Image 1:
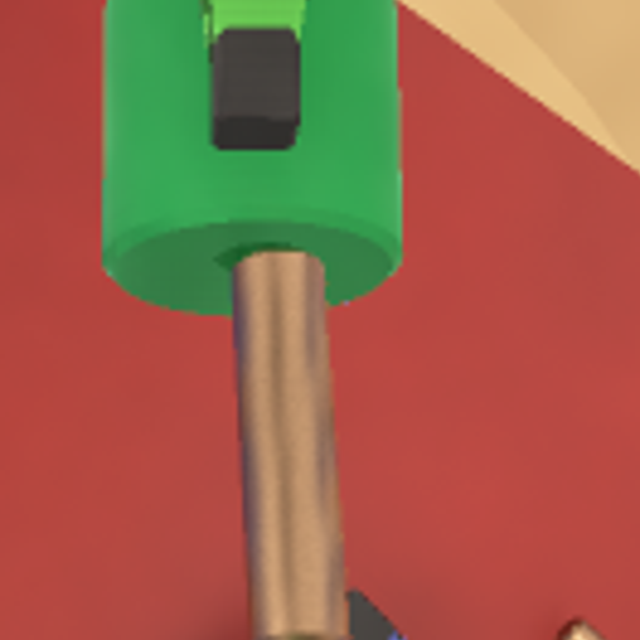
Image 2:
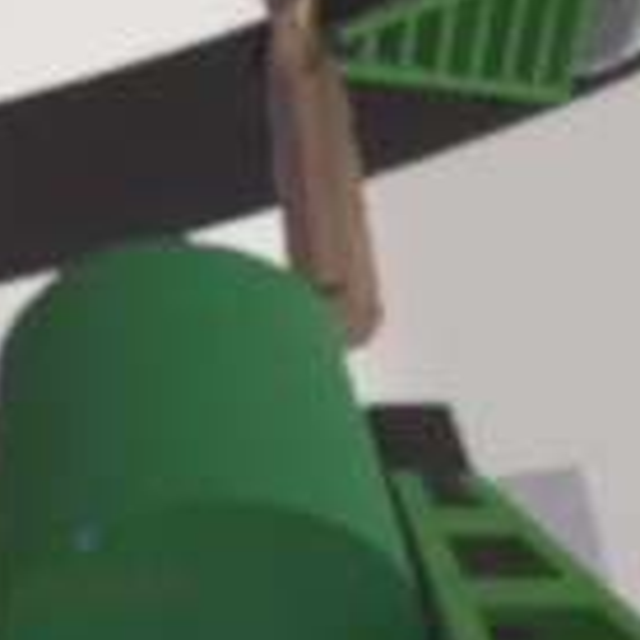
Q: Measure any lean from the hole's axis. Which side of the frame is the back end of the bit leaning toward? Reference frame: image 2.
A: Right

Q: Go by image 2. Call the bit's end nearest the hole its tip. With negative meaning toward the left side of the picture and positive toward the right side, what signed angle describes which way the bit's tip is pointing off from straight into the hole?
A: -6°

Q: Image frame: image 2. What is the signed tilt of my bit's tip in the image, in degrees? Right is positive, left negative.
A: -6°

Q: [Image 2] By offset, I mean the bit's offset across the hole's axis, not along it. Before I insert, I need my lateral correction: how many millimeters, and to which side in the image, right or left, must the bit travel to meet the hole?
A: 14.2 mm, left

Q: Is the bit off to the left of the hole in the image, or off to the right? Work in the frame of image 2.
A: It's off to the right.
